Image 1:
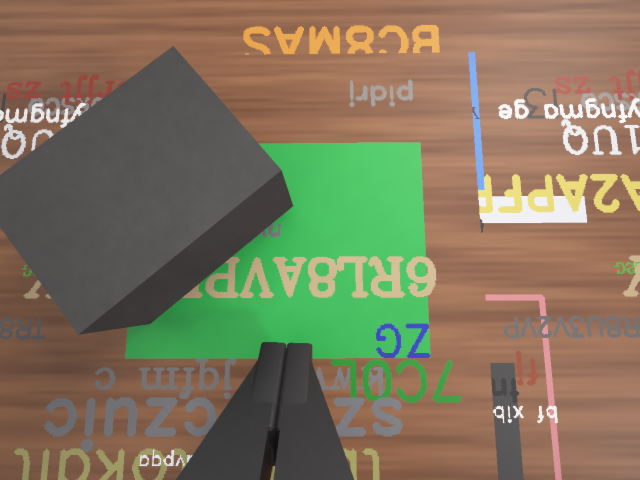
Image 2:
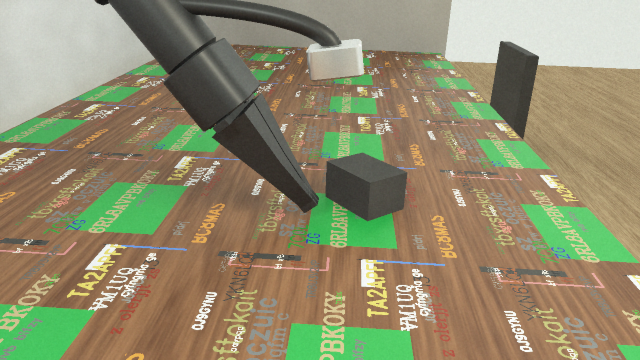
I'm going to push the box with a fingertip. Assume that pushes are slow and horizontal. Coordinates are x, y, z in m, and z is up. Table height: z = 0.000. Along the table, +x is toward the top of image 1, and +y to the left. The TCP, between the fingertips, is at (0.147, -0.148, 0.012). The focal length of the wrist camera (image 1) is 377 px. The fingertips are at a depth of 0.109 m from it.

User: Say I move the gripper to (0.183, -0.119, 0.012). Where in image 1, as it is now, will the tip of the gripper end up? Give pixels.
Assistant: (194, 236)

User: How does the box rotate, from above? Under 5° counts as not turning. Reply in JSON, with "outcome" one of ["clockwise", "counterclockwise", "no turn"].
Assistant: {"outcome": "no turn"}

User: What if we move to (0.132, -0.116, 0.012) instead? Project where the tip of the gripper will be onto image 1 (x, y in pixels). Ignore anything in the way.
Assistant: (173, 413)

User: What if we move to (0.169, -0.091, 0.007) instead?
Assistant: (106, 282)
